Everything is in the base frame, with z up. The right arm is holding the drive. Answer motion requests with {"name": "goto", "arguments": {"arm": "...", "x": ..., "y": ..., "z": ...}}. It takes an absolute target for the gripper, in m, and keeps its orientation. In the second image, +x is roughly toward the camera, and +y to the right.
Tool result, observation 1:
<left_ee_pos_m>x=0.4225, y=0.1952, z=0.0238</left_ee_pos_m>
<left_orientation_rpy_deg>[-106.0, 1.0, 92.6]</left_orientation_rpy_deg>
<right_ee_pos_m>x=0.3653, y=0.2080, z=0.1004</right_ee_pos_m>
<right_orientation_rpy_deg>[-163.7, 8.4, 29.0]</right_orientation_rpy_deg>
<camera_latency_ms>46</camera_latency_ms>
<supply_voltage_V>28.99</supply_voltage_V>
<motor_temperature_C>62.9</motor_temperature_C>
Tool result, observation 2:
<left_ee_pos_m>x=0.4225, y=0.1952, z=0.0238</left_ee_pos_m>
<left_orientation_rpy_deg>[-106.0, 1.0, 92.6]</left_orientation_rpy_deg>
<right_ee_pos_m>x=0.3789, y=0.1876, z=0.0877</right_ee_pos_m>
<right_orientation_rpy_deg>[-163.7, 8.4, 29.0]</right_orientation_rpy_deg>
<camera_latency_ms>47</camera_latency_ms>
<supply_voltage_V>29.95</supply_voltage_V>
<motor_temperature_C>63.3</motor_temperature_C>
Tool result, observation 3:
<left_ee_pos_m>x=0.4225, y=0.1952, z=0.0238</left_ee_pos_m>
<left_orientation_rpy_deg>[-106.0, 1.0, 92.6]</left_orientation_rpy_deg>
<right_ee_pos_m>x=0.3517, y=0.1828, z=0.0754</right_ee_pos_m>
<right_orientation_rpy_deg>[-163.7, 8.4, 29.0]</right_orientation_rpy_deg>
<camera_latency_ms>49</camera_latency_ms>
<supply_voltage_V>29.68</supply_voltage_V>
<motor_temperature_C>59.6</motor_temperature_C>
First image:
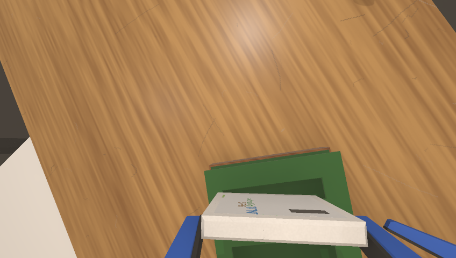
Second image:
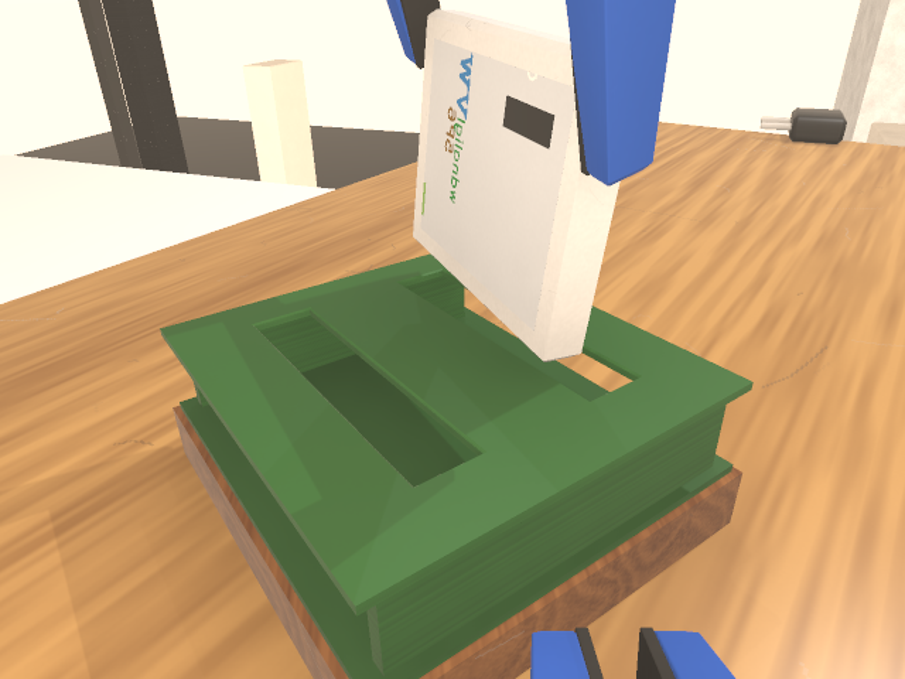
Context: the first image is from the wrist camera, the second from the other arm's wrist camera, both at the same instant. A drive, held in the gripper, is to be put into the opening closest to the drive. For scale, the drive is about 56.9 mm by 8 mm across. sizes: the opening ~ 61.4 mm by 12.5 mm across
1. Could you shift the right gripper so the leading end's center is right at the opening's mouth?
{"name": "goto", "arguments": {"arm": "right", "x": 0.3547, "y": 0.1866, "z": 0.0699}}
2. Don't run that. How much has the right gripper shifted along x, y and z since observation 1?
x=-0.0136, y=-0.0252, z=-0.0250
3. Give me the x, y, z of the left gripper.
x=0.4225, y=0.1952, z=0.0238
